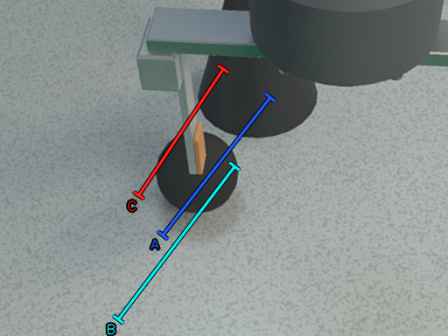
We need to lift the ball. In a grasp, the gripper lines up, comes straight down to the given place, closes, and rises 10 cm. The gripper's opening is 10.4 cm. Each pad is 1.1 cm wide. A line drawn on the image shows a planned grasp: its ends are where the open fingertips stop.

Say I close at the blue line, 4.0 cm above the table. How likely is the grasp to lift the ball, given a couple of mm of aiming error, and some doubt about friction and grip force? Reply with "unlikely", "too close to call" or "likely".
unlikely
